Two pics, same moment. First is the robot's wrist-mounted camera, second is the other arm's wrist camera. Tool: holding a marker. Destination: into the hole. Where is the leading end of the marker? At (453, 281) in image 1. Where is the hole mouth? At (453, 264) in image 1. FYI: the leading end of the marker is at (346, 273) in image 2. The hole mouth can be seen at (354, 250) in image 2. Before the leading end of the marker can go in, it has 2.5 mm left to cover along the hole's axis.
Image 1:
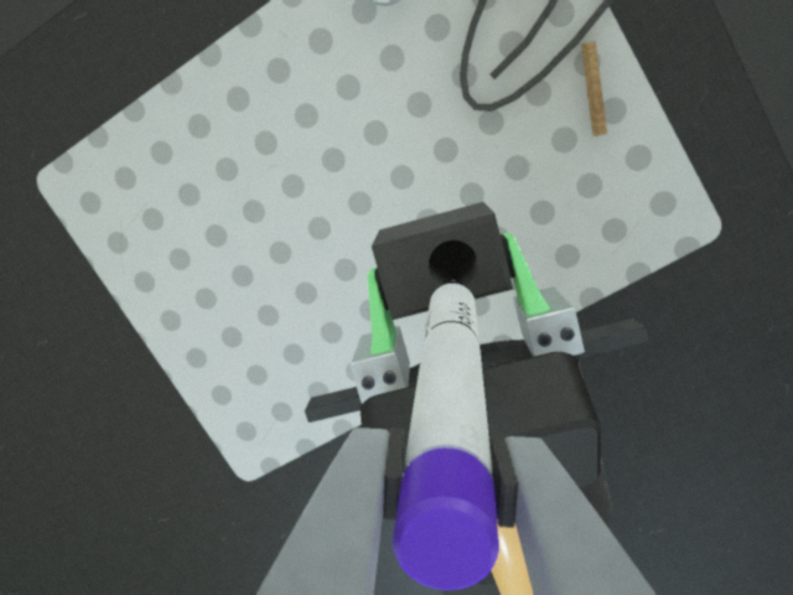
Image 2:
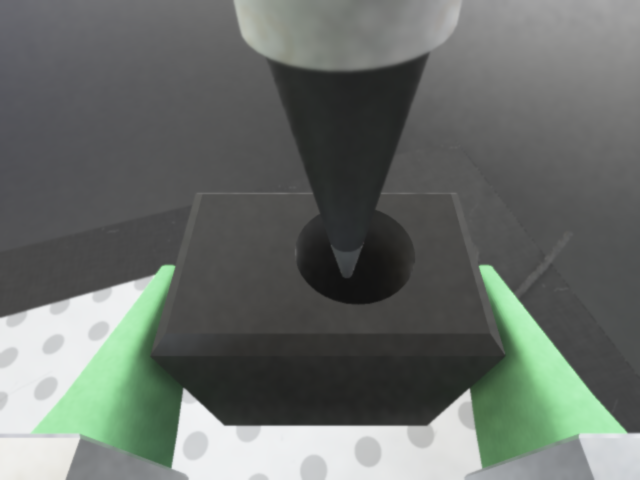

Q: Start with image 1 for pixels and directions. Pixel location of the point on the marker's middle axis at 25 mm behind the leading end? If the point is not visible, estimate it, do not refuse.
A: (452, 299)
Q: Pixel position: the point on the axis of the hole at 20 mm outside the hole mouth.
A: (455, 276)
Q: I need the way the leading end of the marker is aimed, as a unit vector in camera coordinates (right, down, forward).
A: [0.10, -0.24, 0.97]
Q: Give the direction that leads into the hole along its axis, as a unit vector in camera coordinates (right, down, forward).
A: [0.05, -0.23, 0.97]
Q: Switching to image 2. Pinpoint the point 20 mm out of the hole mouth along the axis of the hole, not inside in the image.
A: (367, 139)
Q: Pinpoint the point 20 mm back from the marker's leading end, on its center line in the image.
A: (346, 156)
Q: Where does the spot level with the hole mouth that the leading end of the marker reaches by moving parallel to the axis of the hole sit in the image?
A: (345, 283)
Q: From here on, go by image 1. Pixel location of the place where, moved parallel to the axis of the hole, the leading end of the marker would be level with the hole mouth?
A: (452, 280)
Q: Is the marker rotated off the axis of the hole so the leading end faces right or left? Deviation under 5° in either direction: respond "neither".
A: neither
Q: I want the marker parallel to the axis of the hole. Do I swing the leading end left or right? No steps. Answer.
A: Left
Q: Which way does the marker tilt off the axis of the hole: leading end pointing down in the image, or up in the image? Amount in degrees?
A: 1° up
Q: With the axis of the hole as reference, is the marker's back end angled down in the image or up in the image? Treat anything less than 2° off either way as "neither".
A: neither
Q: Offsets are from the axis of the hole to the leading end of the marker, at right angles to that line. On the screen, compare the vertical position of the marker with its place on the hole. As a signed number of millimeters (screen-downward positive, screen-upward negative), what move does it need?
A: -5.7 mm
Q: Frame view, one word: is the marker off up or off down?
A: down
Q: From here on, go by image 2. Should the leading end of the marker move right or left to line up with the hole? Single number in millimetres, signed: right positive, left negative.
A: 0.7
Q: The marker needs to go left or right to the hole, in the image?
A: Right
